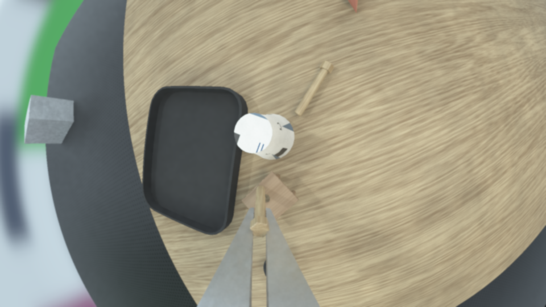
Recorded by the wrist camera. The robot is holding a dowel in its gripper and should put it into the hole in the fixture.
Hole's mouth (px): (265, 198)
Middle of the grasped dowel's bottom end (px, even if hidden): (260, 189)
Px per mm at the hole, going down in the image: 1.2
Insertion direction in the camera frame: [0.25, -0.02, 0.97]
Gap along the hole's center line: 0.0012 m
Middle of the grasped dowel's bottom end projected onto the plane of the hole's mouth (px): (261, 188)
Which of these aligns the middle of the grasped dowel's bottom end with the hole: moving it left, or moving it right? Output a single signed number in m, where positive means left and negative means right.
-0.0037
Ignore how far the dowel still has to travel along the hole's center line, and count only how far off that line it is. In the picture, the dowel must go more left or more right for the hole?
More right
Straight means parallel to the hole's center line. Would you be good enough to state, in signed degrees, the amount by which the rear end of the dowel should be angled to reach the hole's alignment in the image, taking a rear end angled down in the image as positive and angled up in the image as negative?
-13°
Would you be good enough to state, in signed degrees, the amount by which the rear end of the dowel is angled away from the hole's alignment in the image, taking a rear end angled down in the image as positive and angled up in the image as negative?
+13°
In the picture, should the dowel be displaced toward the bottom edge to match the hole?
Yes
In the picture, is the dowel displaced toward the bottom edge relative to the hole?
No
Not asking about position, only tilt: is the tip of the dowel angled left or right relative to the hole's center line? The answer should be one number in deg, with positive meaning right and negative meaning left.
-16
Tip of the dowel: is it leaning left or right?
Left.
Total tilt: 21 degrees
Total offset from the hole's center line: 0.0088 m
